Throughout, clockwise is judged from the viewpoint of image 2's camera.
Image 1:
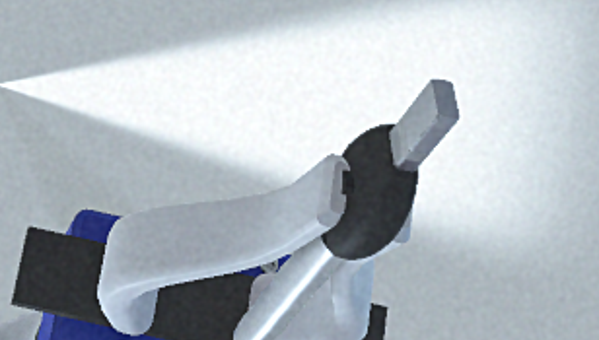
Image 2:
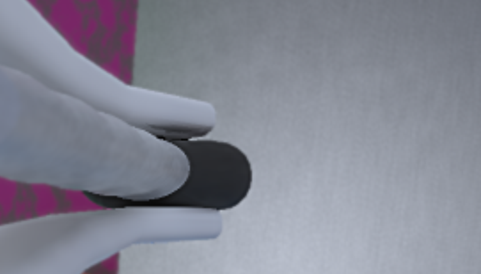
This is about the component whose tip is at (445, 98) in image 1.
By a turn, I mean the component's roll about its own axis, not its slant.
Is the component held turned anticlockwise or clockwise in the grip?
clockwise
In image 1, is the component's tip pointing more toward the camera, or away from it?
toward
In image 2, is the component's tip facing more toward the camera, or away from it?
away
